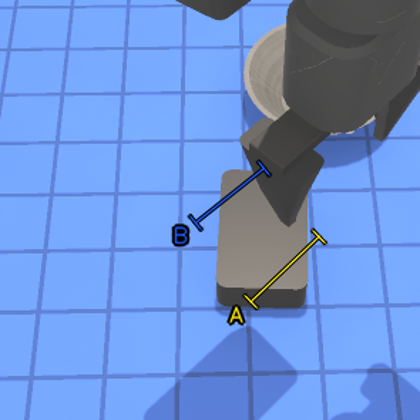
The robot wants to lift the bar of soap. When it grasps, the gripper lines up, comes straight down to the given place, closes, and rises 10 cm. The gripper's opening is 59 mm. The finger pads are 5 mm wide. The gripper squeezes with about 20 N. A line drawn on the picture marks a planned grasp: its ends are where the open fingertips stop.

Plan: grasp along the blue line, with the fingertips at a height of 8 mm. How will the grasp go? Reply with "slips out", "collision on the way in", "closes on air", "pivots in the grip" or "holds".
slips out
